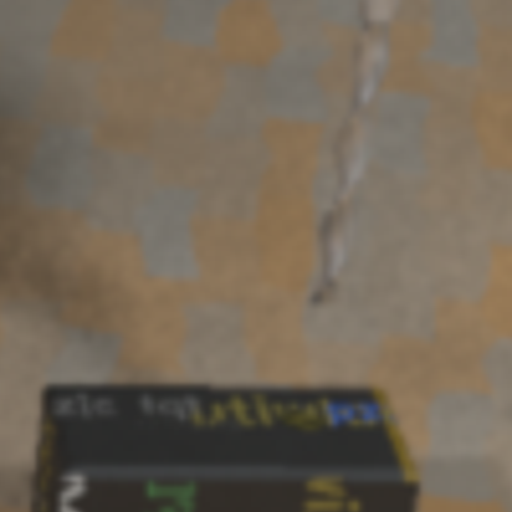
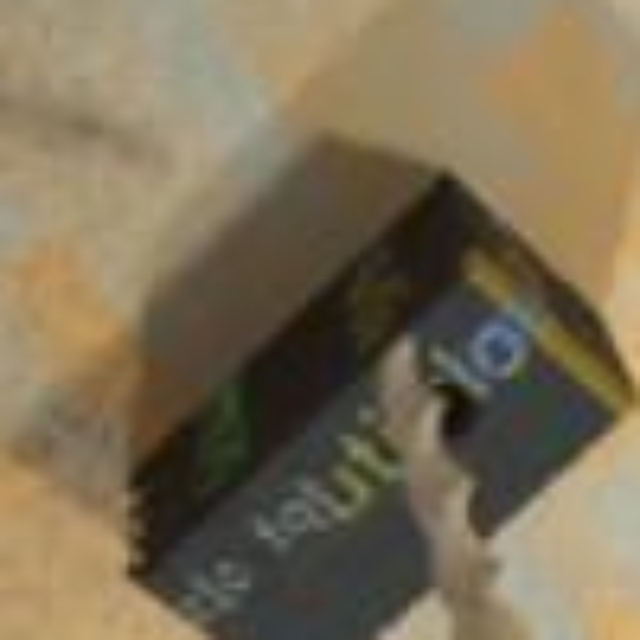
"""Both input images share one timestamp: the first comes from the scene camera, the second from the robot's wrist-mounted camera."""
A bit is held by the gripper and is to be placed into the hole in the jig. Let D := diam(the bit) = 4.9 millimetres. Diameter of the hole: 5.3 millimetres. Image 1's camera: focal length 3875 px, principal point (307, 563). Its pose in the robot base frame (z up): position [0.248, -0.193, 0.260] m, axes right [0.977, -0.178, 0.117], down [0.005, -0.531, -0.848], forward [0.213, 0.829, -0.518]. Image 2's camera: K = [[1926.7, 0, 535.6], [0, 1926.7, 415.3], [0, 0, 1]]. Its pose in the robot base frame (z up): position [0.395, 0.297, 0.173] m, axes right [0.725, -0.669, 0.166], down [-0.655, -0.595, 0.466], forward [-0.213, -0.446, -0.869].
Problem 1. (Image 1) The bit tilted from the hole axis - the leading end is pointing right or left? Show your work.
Leading end at (325, 300)
30 mm back along its center line: (363, 90)
If it were straight, that would be at (354, 87)
The difference has a component of 9.6 px right
At about 8.05 px/mm, that's 9.6 / 8.05 = 1.2 mm
Its tail end leans asin(1.2 / 30) = 2° that way, so its leading end points left
So: Left

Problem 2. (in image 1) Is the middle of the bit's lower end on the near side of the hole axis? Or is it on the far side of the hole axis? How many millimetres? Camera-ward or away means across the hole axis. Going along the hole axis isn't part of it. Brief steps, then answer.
Image 1: leading end at (325, 300), hole at (303, 417)
Image 2: leading end at (396, 359), hole at (444, 411)
Let g be the gap along the axis, d the offset away from image 1's camera, and s the offset to the right in image 1
s ≈ 0.8 mm
In image 1 it looks 15.3 mm out along the axis: 0.87 g + 0.49 d = 15.3
In image 2 it looks -5.2 mm out along the axis: 0.48 g - 0.84 d - 0.25 s = -5.2
Solving: g = 10.8 mm, d = 12.1 mm
So: 12.1 mm to the far side
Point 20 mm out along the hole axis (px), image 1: (321, 278)
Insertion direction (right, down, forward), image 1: [-0.12, 0.85, 0.52]
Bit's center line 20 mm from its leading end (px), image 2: (437, 478)
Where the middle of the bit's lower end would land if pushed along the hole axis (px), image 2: (383, 304)
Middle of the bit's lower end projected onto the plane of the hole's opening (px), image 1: (315, 373)

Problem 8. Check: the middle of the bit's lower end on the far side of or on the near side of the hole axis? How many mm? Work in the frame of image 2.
11.8 mm to the near side
